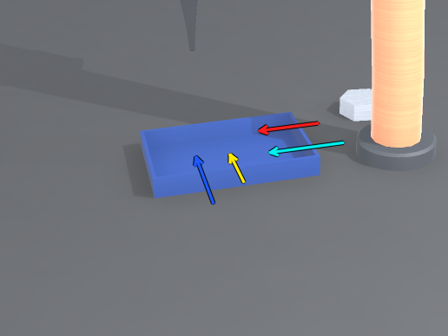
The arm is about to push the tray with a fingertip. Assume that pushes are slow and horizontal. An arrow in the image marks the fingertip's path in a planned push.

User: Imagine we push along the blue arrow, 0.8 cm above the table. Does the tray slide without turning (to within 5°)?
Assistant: No
